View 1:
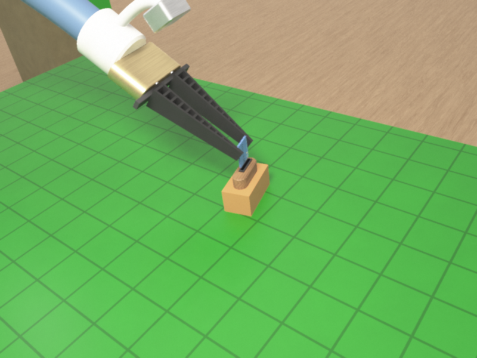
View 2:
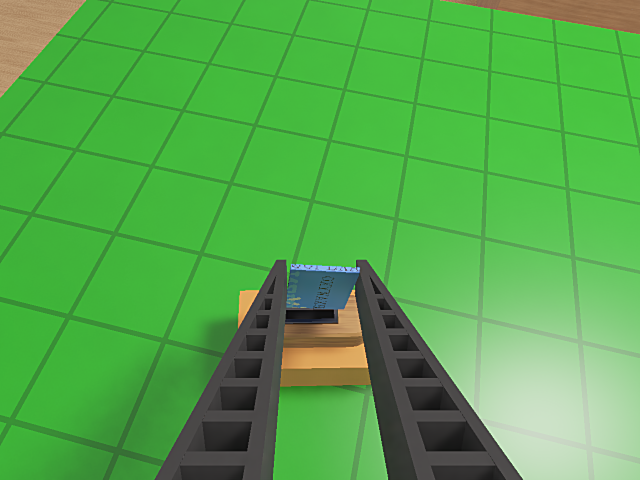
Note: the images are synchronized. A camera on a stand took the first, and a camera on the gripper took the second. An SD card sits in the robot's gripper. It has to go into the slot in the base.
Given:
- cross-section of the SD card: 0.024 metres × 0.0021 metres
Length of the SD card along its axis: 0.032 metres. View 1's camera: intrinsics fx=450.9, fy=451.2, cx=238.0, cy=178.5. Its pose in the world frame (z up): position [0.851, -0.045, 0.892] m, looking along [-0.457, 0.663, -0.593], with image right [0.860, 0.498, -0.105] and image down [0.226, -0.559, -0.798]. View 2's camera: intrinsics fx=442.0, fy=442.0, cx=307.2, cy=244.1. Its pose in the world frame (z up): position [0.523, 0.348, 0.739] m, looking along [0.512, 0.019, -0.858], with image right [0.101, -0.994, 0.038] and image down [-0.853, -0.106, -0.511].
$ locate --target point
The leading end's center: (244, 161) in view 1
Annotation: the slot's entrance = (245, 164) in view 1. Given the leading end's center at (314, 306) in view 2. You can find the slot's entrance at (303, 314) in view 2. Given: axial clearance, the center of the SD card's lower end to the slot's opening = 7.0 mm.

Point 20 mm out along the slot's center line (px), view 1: (243, 151)
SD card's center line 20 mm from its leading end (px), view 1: (242, 149)
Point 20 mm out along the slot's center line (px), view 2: (304, 294)
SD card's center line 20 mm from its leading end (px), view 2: (321, 284)
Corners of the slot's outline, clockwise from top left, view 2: (272, 310), (333, 309), (334, 318), (272, 319)
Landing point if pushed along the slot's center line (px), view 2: (313, 312)
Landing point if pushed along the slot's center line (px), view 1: (244, 166)
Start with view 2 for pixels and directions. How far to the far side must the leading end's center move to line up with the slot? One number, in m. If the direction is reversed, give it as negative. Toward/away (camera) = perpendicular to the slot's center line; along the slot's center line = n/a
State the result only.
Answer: -0.001
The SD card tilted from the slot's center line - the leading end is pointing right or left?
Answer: Left
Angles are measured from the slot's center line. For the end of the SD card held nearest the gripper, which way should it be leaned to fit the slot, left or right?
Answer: left
